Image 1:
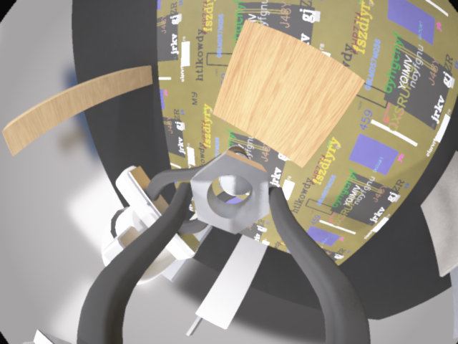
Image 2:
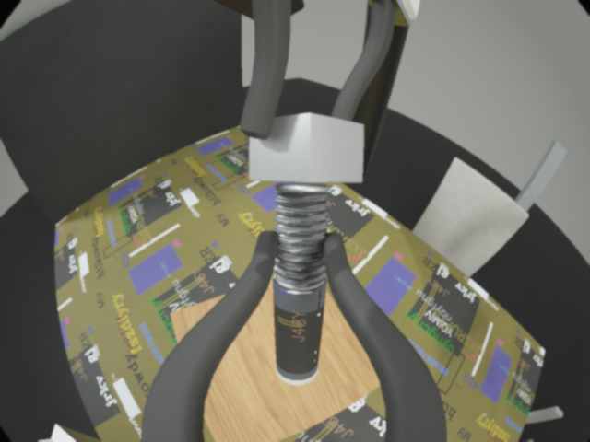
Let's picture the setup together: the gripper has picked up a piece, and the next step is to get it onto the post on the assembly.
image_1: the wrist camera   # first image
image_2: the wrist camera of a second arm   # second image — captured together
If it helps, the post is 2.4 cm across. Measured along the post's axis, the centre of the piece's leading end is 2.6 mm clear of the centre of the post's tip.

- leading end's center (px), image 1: [231, 185]
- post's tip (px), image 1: [237, 179]
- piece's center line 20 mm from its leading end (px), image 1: [230, 197]
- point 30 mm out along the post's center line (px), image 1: [239, 196]
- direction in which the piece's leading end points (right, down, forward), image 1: [0.02, -0.26, 0.97]
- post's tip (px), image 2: [302, 184]
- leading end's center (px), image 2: [304, 178]
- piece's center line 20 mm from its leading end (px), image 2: [305, 127]
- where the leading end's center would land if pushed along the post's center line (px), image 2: [304, 185]
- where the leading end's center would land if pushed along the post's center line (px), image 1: [231, 184]

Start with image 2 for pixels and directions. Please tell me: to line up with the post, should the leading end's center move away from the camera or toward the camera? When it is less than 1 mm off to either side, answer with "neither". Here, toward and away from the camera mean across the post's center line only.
away

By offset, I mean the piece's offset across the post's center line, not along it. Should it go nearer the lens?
No

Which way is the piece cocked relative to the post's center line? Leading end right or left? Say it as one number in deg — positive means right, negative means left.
1

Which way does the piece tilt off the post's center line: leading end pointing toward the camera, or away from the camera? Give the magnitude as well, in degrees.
away, 1°
